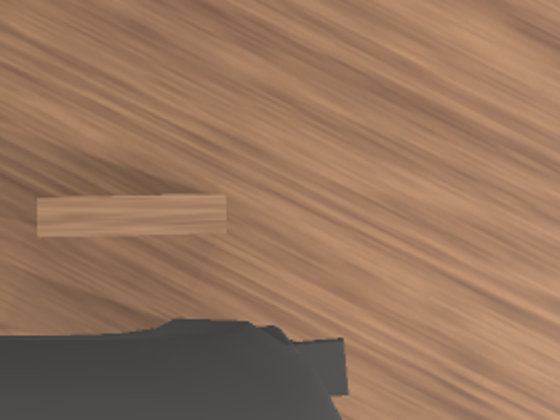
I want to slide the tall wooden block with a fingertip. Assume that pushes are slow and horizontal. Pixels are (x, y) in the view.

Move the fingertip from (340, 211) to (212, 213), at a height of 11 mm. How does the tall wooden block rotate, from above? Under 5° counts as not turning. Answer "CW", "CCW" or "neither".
neither
